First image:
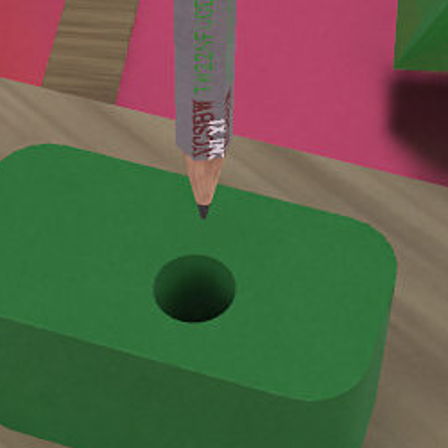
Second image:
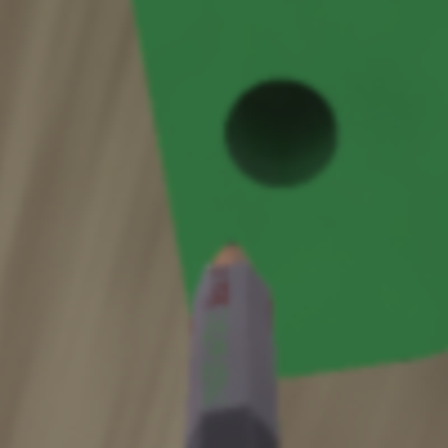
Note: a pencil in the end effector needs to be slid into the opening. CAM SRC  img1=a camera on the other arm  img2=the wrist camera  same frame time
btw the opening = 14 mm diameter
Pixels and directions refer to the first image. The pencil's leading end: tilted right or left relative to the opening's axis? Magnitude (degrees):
Left, 1°
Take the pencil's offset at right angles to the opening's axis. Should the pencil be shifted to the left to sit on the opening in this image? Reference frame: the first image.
Yes
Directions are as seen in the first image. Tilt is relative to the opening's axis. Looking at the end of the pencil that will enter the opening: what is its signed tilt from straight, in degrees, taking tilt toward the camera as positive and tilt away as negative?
2°
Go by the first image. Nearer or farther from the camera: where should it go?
farther
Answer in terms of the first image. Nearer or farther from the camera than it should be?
nearer
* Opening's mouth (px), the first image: (194, 288)
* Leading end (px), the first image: (203, 217)
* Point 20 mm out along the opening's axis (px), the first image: (191, 214)
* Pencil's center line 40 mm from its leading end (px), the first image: (205, 10)
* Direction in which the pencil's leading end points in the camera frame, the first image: [-0.03, 0.65, 0.76]
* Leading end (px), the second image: (232, 243)
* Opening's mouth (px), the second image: (281, 133)
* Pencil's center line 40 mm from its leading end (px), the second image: (231, 390)
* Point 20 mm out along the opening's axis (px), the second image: (277, 181)
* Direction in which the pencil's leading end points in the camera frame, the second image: [0.00, -0.26, 0.96]
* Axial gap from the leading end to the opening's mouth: 27 mm
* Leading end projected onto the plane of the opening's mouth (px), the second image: (242, 171)
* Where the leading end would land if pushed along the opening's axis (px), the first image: (206, 320)
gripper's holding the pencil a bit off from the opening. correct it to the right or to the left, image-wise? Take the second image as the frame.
to the right
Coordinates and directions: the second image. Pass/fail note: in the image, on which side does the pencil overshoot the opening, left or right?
Left
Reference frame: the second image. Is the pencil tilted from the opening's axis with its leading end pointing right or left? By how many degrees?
Left, 3°
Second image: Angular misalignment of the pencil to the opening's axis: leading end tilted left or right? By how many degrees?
Left, 3°
